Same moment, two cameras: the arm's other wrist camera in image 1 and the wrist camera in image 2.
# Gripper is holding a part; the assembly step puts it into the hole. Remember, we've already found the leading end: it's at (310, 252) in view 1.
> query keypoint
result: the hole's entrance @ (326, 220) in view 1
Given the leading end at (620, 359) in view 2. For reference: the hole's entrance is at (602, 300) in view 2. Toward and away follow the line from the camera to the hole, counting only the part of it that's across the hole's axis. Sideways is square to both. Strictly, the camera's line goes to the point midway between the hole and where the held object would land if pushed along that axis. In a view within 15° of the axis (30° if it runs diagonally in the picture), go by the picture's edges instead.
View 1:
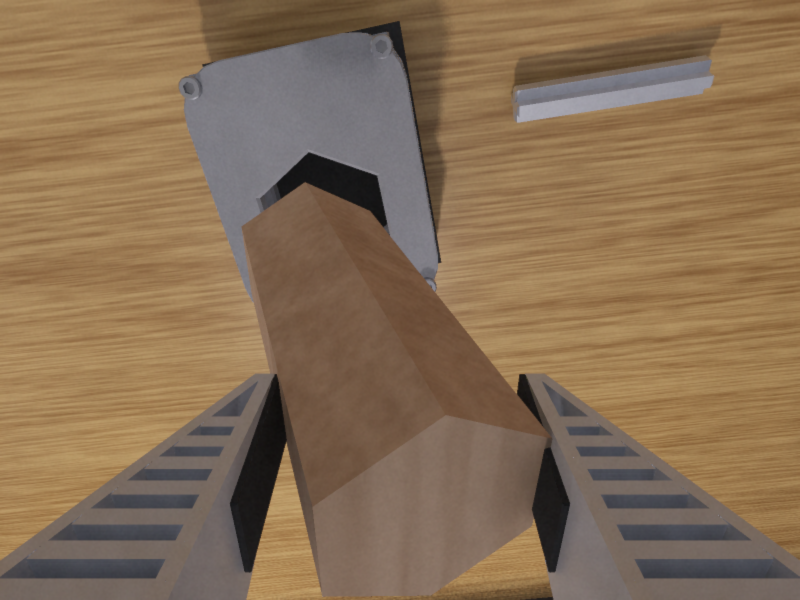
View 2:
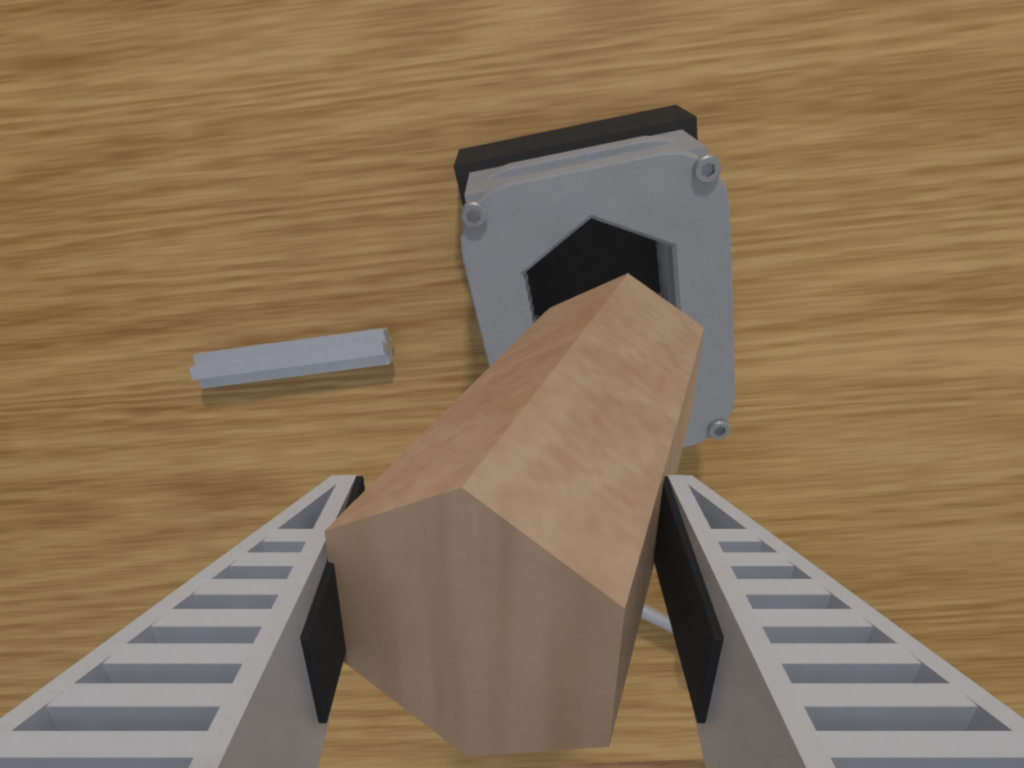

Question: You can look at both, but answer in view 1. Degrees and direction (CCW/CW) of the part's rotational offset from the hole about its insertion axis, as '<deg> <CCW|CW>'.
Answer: 11 CW
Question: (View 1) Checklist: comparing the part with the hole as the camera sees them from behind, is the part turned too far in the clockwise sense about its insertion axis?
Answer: Yes
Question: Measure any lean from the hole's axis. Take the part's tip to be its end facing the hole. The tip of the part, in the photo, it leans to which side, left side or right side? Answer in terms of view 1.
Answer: left
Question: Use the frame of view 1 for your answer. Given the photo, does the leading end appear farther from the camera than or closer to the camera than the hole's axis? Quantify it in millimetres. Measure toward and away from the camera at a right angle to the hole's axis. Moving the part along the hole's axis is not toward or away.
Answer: 1.0 mm closer
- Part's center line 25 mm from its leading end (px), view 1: (332, 296)
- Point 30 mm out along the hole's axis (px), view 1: (312, 254)
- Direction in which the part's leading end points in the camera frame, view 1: [-0.34, -0.50, 0.80]
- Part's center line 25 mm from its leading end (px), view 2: (594, 404)
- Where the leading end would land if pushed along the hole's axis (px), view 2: (602, 305)
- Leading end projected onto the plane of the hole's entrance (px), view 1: (325, 217)
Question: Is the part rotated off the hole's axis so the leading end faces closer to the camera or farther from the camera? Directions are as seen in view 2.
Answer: Farther
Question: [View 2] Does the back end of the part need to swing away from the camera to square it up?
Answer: Yes
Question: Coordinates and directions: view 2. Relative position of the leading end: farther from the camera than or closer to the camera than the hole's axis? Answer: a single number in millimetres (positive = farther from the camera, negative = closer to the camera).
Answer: 1.2
